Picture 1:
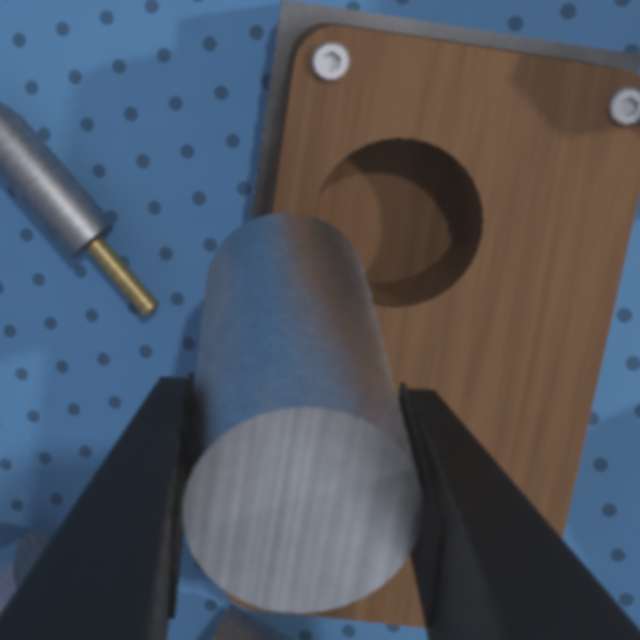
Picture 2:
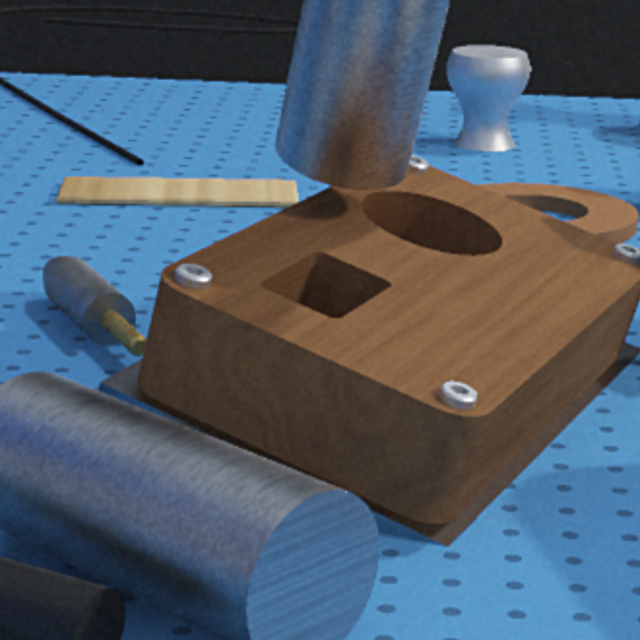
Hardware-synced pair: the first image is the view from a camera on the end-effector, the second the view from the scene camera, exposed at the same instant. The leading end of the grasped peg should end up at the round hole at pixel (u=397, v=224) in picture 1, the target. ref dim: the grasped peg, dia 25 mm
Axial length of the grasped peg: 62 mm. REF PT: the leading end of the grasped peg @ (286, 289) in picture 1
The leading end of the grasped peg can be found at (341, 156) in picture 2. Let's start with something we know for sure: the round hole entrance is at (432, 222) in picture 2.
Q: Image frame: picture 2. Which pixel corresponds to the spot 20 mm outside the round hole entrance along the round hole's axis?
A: (461, 124)

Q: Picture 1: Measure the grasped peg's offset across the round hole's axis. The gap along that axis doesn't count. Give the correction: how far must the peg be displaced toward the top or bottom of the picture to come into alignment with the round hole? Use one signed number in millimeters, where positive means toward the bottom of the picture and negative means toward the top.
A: -8.1 mm

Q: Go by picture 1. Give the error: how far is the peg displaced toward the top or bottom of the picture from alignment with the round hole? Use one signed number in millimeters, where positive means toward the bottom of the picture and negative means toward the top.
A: +8.1 mm

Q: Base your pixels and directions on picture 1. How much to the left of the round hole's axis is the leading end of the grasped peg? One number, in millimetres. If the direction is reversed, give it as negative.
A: +18.5

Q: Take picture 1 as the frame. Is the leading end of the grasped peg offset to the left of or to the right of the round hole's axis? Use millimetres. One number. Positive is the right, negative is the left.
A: -18.5

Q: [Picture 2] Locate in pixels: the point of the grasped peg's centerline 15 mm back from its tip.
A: (358, 82)

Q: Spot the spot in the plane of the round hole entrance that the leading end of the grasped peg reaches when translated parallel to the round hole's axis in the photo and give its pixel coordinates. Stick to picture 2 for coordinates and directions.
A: (329, 201)

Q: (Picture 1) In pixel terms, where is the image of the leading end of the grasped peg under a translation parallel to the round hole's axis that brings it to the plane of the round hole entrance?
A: (284, 274)

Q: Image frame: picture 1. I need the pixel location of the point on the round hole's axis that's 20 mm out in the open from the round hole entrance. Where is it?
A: (416, 252)

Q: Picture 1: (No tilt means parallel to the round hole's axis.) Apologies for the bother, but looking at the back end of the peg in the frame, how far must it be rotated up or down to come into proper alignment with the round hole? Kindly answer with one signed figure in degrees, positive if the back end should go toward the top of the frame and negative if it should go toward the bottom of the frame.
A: +7°

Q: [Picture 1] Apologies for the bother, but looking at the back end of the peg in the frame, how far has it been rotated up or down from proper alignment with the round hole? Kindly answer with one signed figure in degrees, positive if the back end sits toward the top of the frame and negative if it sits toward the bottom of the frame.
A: -7°

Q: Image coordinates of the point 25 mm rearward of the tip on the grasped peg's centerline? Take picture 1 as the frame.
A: (291, 359)

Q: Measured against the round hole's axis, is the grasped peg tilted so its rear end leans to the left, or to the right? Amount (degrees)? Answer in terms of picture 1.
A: left, 1°

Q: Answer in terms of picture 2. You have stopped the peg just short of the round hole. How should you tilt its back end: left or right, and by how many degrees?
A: Right, 2°

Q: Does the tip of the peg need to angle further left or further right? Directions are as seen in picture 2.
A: Further left
